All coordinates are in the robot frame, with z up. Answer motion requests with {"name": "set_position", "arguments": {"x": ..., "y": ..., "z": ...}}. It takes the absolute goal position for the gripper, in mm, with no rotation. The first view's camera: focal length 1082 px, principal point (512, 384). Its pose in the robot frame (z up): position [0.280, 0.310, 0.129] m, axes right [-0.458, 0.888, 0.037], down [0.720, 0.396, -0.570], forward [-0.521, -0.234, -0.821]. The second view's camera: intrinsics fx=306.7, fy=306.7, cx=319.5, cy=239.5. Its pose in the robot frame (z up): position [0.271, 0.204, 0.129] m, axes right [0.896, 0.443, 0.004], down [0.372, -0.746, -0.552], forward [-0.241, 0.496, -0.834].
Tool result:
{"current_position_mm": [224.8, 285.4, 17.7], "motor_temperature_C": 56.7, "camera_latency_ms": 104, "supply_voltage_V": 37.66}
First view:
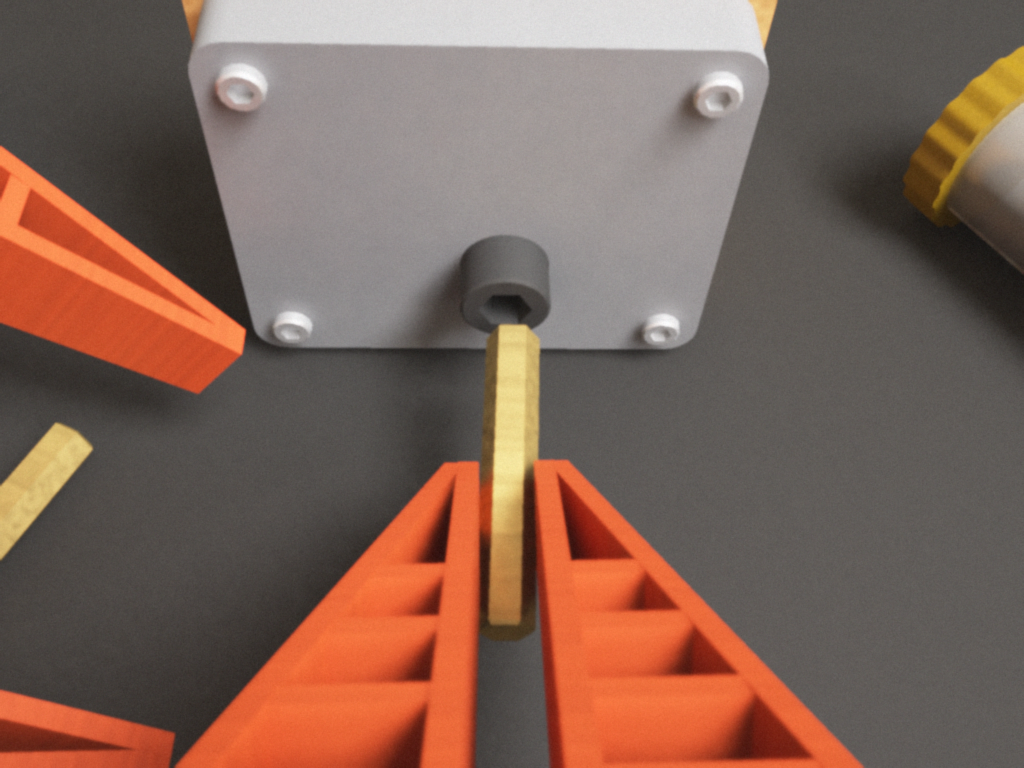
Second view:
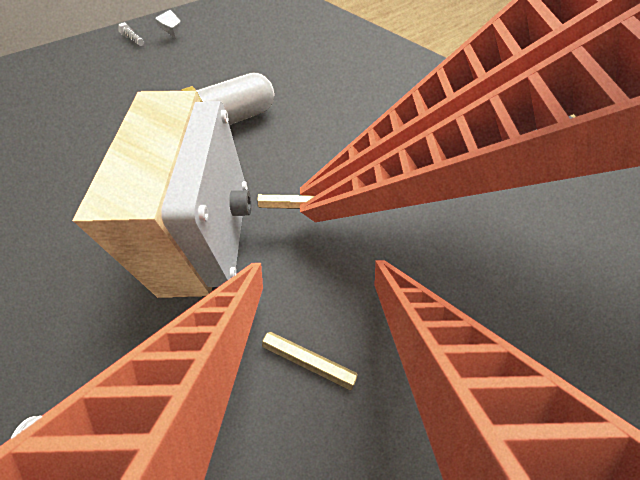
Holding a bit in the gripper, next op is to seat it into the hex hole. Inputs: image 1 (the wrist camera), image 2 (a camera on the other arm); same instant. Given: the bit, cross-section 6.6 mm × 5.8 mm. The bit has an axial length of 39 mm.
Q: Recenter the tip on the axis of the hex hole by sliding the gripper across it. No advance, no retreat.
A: {"name": "set_position", "arguments": {"x": 225.2, "y": 284.6, "z": 17.8}}
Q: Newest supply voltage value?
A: 37.66 V
